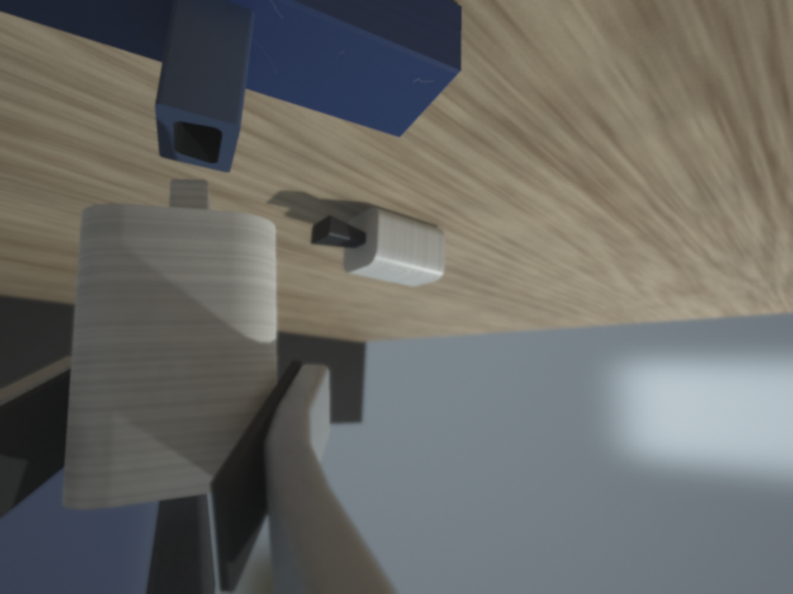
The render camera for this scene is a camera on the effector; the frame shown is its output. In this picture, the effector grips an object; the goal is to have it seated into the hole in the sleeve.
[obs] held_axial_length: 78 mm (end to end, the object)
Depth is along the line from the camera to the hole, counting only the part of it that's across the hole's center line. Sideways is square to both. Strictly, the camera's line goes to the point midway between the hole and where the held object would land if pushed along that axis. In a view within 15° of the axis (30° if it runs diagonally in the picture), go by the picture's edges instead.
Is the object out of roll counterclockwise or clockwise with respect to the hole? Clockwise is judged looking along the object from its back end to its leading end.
counterclockwise
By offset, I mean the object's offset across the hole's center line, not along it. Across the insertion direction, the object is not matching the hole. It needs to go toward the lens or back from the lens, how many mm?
Toward the lens, 4.2 mm.
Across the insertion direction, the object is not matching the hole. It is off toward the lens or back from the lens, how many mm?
Back from the lens, 4.2 mm.
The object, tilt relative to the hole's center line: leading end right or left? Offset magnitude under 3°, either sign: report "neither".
left
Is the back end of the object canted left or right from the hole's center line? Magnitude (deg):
6° right
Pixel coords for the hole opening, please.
(197, 142)
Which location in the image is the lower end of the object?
(191, 191)
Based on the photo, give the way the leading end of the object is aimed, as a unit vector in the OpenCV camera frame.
[-0.05, -0.99, 0.16]
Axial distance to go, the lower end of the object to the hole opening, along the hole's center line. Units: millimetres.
8.6 mm
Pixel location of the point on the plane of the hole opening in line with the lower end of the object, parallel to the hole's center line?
(197, 152)
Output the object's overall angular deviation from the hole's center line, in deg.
6
